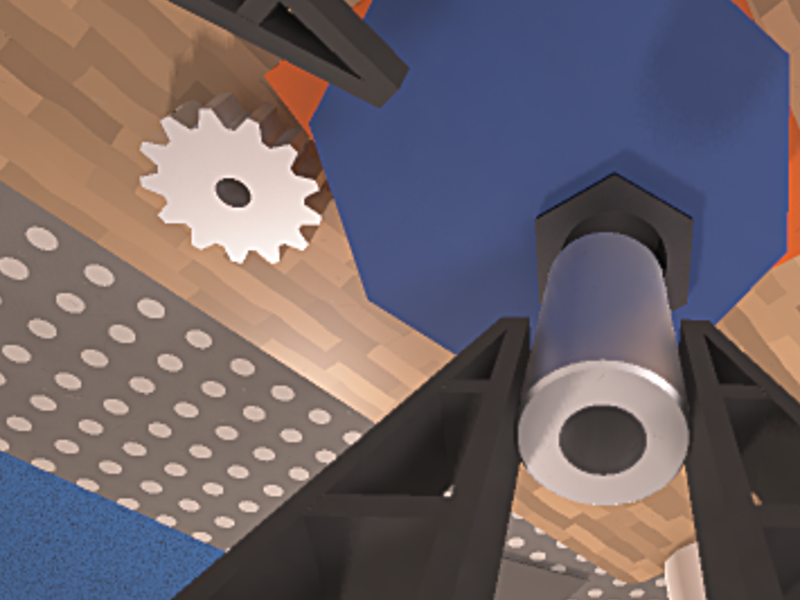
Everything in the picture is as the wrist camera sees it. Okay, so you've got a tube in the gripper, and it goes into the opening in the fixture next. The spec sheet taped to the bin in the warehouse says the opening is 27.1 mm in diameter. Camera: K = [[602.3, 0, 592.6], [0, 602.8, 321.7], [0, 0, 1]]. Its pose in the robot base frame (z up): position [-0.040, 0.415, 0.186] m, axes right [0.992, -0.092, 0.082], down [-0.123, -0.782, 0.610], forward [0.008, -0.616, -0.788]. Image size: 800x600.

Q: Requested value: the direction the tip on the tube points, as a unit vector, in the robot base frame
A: [0.09, -0.19, -0.98]
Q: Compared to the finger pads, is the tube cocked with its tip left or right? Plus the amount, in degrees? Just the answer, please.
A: 0°
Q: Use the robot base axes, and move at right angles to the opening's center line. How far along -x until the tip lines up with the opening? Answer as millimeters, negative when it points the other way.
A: -2
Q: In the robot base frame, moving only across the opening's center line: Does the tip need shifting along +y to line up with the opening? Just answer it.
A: No
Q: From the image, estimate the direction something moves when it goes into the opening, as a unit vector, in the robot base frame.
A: [0.09, -0.19, -0.98]
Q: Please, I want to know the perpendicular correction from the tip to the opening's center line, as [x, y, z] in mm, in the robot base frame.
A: [1.7, -1.6, 0.5]
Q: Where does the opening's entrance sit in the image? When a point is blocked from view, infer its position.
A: (613, 263)
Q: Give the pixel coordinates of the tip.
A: (605, 288)
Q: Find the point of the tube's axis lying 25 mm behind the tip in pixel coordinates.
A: (604, 342)
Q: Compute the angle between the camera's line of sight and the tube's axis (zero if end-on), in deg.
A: 24
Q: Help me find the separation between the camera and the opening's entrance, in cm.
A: 15.3 cm
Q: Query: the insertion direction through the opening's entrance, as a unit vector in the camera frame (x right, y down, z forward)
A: [0.03, -0.46, 0.89]
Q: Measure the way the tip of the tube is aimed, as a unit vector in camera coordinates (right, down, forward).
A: [0.03, -0.45, 0.89]
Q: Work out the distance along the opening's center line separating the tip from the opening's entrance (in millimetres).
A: 19
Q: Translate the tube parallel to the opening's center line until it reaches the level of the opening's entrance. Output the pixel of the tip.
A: (606, 257)
